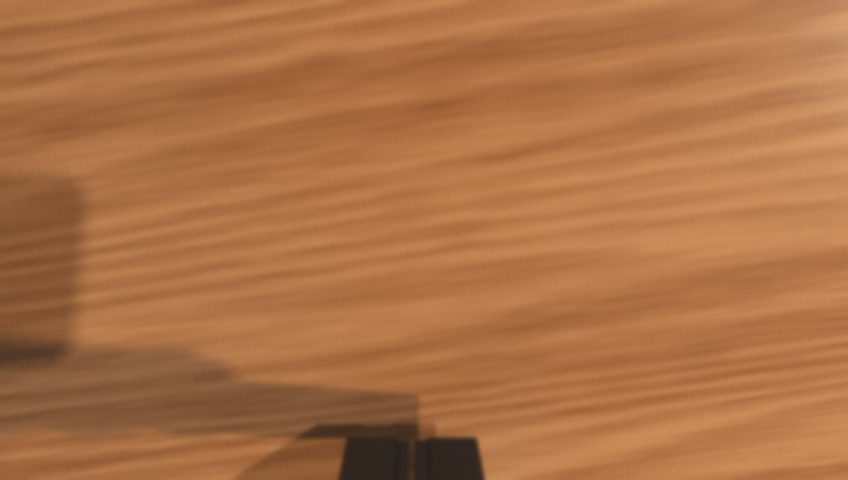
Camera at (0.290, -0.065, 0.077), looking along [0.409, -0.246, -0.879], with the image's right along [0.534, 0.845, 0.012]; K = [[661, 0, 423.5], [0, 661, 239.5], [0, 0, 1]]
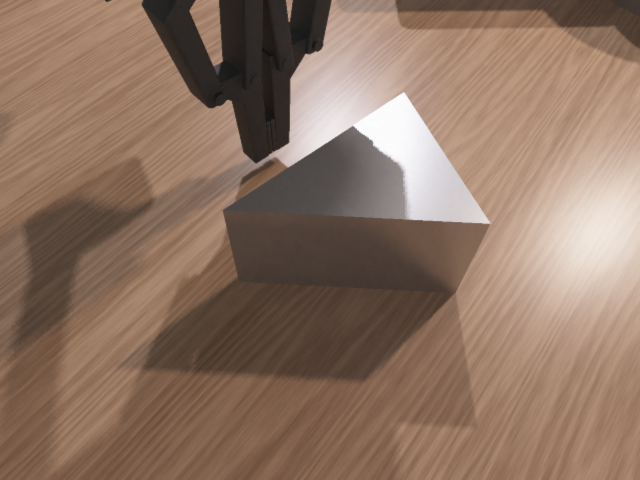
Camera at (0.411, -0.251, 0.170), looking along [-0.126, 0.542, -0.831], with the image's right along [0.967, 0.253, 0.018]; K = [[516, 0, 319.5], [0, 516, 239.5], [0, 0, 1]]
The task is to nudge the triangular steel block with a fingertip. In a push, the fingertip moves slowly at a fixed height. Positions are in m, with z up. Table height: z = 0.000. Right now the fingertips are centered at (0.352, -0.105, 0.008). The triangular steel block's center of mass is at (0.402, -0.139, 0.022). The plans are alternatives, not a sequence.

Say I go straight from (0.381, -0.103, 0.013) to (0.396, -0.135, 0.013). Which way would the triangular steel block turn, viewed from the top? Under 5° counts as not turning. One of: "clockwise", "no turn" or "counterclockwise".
no turn

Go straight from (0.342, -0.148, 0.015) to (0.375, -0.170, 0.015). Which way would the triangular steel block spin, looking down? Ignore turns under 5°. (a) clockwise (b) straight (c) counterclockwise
c

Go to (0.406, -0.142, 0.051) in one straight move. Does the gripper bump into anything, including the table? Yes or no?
Yes

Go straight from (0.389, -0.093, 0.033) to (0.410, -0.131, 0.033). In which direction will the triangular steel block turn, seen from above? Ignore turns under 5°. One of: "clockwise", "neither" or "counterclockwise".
clockwise

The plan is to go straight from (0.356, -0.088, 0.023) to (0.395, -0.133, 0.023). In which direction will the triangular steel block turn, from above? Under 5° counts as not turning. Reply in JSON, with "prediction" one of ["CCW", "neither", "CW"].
{"prediction": "neither"}

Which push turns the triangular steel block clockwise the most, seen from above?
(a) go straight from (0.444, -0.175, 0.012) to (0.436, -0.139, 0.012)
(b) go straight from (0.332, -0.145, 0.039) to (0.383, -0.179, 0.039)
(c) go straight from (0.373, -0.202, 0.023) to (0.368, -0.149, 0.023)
(c)

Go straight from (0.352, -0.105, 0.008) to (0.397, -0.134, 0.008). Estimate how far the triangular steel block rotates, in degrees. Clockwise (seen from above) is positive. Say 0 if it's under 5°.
0
